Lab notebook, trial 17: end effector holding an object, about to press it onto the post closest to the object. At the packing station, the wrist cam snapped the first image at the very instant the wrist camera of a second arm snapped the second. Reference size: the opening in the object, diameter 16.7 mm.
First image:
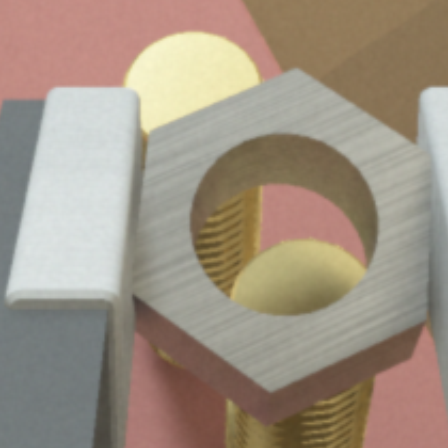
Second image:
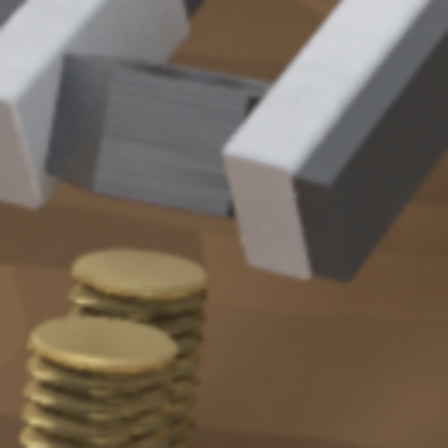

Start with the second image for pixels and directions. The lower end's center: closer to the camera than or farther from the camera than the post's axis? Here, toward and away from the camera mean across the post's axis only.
Closer
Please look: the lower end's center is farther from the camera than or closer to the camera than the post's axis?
Closer
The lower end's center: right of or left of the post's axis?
Right
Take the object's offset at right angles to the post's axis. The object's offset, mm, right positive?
2.7 mm
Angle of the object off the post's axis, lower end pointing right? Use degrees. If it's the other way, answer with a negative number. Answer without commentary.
-4
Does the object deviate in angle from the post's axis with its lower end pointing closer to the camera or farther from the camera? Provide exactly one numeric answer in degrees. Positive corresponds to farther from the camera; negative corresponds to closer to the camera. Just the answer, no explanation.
-8
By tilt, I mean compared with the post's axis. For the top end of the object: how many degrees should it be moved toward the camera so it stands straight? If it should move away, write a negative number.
+8°
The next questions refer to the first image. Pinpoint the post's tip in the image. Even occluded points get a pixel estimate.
(306, 307)
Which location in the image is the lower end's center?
(279, 268)
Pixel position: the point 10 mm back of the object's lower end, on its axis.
(282, 235)
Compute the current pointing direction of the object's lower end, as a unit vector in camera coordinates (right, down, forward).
[-0.01, 0.50, 0.87]
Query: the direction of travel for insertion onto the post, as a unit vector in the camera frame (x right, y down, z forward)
[0.00, 0.63, 0.78]
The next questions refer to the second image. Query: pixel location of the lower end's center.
(172, 196)
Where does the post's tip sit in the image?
(141, 268)
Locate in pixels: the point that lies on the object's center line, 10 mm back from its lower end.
(187, 108)
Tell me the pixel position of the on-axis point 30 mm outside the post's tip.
(166, 8)
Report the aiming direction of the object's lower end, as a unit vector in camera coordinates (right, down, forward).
[-0.17, 0.98, 0.08]
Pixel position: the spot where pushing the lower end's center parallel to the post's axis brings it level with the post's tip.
(164, 273)
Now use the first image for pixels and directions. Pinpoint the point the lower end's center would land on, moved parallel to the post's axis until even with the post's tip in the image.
(276, 309)
